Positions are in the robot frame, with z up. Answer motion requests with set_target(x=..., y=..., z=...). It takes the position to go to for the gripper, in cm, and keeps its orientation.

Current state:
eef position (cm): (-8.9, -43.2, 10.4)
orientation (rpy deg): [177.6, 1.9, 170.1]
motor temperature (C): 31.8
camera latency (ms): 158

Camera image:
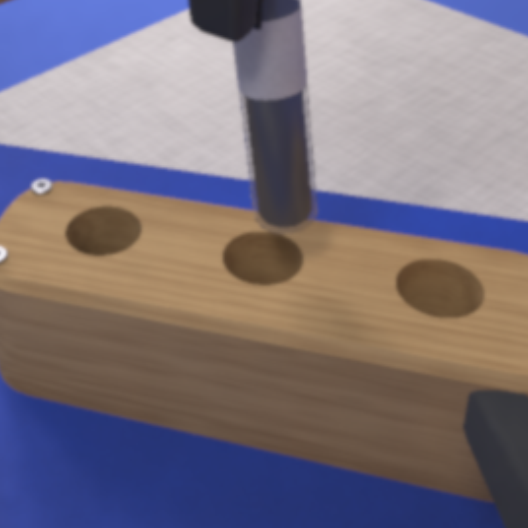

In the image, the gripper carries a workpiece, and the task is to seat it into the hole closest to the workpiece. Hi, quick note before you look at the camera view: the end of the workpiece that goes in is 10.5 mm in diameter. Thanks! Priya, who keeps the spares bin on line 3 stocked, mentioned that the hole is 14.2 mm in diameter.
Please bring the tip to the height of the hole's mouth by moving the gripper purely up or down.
set_target(x=-8.9, y=-43.2, z=9.3)
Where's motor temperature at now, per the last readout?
31.8 C
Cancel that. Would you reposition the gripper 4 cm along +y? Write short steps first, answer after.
Now at (-8.9, -43.2, 10.4)
Move by (0.0, 4.0, 0.0)
x: -8.9 + 0.0 = -8.9
y: -43.2 + 4.0 = -39.2
z: 10.4 + 0.0 = 10.4
So: set_target(x=-8.9, y=-39.2, z=10.4)
